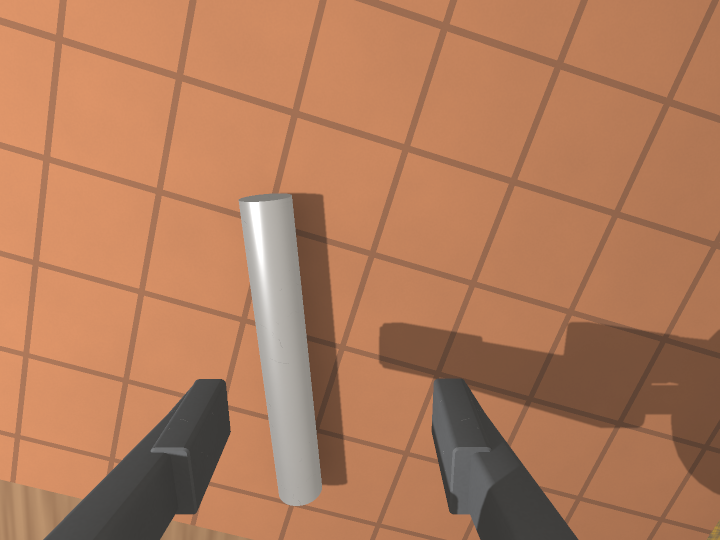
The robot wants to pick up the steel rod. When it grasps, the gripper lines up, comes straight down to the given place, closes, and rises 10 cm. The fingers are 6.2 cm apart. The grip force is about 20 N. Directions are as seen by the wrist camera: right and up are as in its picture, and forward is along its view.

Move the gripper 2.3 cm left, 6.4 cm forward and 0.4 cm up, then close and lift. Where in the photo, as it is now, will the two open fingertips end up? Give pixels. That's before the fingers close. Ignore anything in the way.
(216, 355) and (358, 355)

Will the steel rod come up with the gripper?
Yes

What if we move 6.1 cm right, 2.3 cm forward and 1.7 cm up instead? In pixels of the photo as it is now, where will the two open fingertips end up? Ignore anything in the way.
(420, 339) and (597, 339)

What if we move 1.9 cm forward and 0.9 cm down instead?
(243, 416) and (424, 416)
